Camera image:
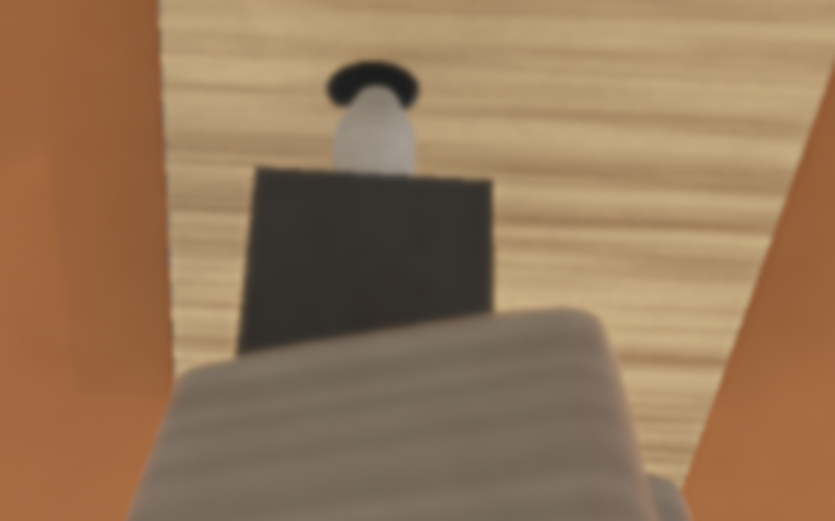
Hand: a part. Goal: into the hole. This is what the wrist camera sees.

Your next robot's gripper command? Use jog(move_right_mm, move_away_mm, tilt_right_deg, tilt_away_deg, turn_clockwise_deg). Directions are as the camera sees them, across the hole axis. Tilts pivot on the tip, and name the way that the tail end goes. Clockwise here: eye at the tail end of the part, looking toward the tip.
jog(-0.2, 0.1, 0, 0, 0)
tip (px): [376, 98]
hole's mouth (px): [373, 90]
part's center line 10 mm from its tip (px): [368, 269]
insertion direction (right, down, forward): [0.00, -0.69, 0.73]
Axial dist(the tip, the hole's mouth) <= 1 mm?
yes
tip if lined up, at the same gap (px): [372, 100]
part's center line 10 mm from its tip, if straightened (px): [370, 269]
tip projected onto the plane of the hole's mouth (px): [377, 88]
